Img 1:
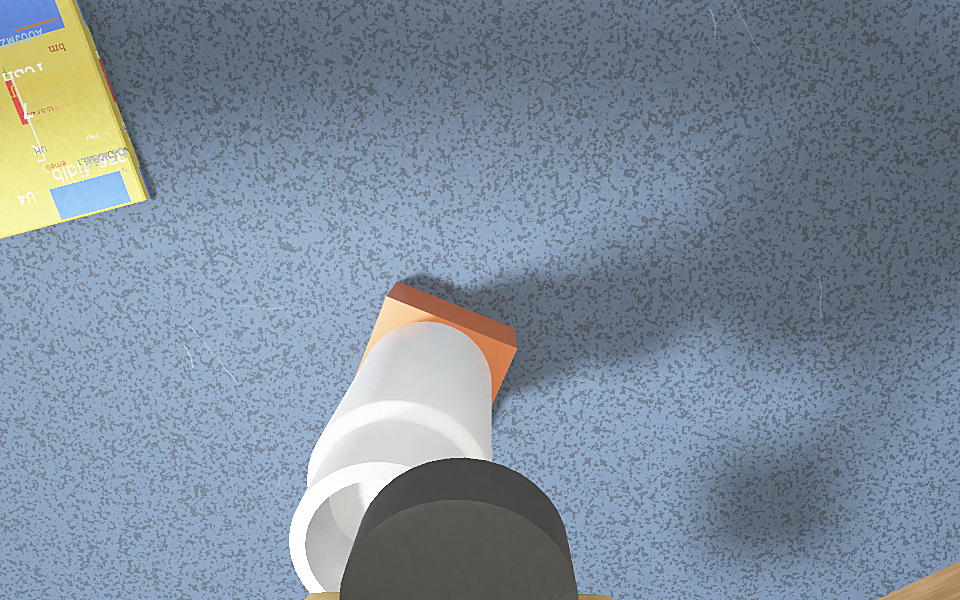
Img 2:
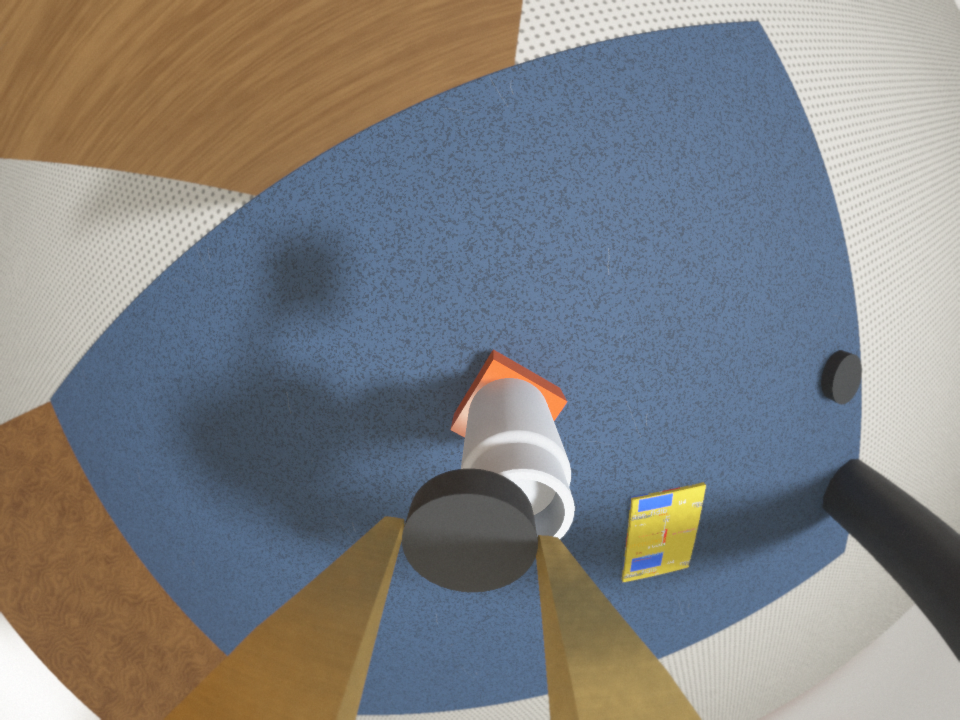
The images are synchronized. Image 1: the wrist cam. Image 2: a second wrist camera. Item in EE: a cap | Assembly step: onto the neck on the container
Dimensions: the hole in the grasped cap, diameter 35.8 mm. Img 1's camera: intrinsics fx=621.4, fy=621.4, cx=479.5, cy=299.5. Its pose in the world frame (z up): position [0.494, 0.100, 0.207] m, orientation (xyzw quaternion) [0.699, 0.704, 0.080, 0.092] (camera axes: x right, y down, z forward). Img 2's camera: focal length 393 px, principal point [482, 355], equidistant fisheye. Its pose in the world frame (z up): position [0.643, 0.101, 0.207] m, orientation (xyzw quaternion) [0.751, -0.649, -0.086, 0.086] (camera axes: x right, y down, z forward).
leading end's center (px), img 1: [462, 553]
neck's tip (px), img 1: [382, 549]
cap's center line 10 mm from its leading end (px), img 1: [459, 591]
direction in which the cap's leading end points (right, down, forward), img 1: [0.02, -0.24, 0.97]
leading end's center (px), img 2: [471, 520]
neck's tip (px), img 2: [519, 516]
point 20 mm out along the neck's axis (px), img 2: [524, 559]
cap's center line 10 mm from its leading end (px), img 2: [469, 540]
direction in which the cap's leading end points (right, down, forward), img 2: [0.02, -0.24, 0.97]
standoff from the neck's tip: 3 mm
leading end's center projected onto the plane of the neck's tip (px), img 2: [471, 515]
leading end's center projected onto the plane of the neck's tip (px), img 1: [463, 544]

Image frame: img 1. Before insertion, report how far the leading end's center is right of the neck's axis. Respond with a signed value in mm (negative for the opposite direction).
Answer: 15

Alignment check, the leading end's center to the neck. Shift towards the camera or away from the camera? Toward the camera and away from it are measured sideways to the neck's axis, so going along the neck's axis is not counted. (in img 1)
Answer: away

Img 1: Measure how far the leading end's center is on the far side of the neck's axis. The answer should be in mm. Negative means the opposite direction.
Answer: -4
